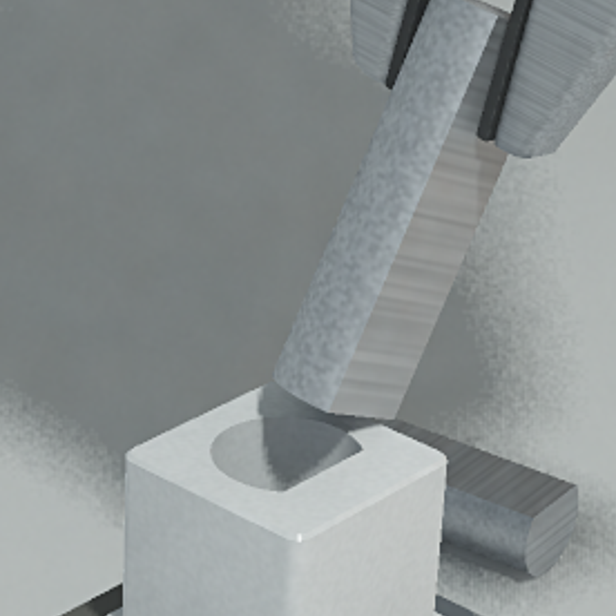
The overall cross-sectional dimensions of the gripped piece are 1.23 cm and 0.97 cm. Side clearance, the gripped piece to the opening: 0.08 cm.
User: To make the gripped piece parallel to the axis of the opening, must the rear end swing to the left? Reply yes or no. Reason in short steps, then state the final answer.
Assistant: Tip at (334, 399)
30 mm back along its center line: (463, 98)
If it were straight, that would be at (353, 94)
The difference has a component of 112.0 px to the right
At about 11.34 px/mm, that's 112.0 / 11.34 = 9.9 mm
Its rear end leans asin(9.9 / 30) = 19° that way, so its tip points to the left
=> yes

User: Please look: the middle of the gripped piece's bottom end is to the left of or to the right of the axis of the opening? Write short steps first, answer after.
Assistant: Tip at (334, 399), opening at (287, 453)
Gap along the axis ≈ 2.7 mm
Pushed straight in, it lands at (332, 425)
Its miss has a component of 43.5 px to the right
Scale that way ≈ 10.97 px/mm
Offset = 43.5 / 10.97 = 4.0 mm
=> right

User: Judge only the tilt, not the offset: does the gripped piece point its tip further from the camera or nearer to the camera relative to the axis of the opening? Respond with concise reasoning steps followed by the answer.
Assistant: If it were straight, the gripped piece would be seen about 62° from end-on
It's seen about 78° from end-on
Its rear end leans 78 - 62 = 16° further from the camera, so its tip points nearer to the camera
=> nearer

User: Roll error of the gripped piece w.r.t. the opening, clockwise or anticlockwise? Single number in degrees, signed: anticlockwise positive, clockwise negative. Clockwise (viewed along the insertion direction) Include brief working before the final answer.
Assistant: Across its tip, its midline runs from (297, 377) to (371, 422)
Matched to the opening, that would run from (296, 377) to (373, 422)
So it's rolled about 3° clockwise
=> -3

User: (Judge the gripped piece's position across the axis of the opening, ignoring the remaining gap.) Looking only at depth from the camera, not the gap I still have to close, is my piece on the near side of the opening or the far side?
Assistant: It's on the far side.

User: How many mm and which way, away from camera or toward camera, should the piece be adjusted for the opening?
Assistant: 5.9 mm toward the camera.
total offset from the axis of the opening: 7.1 mm
